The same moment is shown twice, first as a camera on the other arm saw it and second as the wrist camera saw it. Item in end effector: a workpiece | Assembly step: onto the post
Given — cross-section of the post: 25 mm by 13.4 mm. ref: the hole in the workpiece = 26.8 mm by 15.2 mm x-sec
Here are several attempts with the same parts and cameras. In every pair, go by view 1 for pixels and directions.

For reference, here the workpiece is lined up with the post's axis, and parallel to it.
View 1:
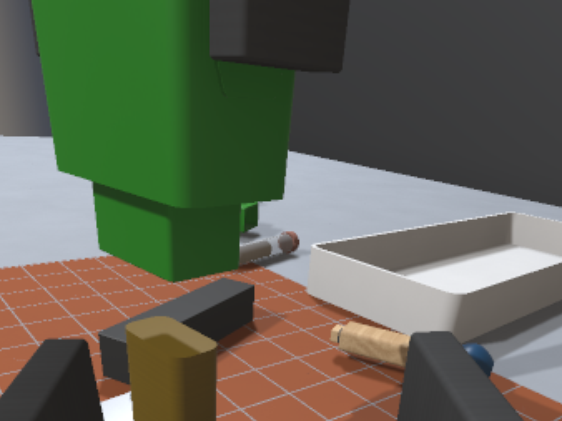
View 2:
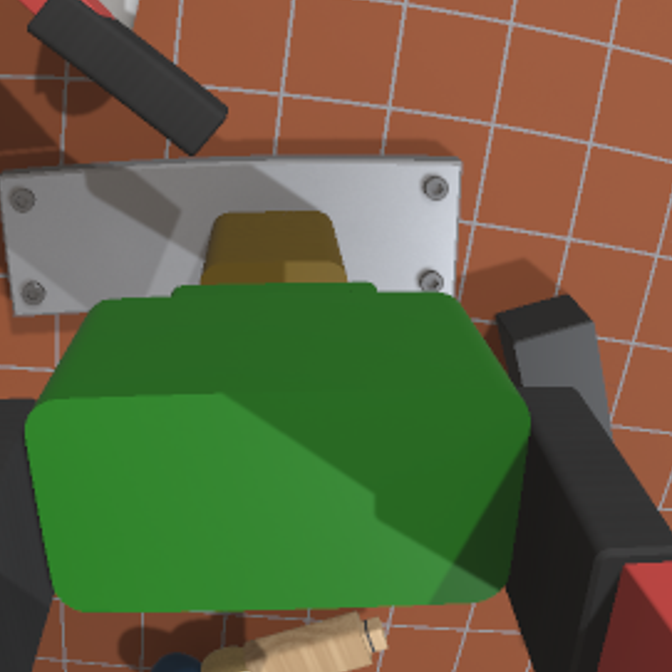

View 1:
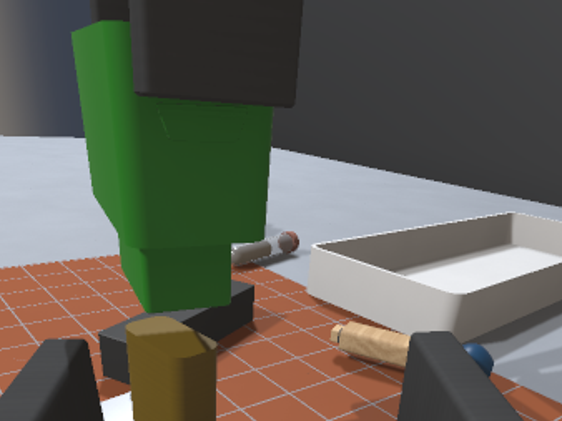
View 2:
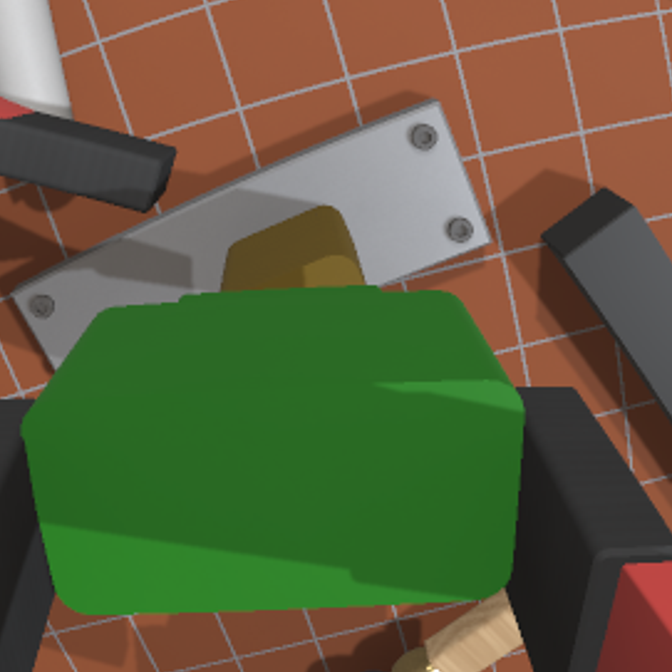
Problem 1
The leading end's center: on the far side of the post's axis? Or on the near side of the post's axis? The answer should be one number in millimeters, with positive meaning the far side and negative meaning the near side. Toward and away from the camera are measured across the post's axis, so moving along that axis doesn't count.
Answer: -1.7

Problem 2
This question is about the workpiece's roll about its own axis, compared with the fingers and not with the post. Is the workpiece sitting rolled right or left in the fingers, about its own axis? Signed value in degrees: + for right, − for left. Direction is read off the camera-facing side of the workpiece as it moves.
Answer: 2

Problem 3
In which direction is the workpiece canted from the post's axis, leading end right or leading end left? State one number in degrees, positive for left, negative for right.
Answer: -1

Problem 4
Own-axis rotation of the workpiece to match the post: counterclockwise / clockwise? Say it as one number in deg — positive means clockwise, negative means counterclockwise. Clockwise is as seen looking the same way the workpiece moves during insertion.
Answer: -21

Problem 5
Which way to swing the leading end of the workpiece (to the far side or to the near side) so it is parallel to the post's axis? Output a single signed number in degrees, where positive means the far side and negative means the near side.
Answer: -2

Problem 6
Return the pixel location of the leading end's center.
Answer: [172, 285]

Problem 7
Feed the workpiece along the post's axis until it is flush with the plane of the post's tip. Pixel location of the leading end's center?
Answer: [174, 338]
